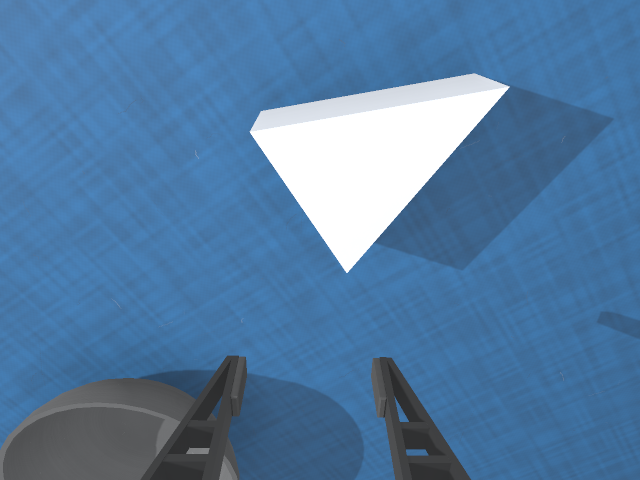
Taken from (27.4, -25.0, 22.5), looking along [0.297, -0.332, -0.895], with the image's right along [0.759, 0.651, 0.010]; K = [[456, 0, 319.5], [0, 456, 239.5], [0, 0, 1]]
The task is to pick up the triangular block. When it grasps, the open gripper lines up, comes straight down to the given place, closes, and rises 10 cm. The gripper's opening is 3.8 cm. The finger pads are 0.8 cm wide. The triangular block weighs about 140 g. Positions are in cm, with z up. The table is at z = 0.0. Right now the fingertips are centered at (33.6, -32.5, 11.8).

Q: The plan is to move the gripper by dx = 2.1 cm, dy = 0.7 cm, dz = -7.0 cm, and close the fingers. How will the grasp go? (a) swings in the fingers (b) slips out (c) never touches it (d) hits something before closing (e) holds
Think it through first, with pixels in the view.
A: Open fingertips: (315, 272) and (399, 273)
Their height above the table: 4.8 cm
Way in: clear.
Between the pads: nothing. They close 0.5 cm short of it.
Answer: c
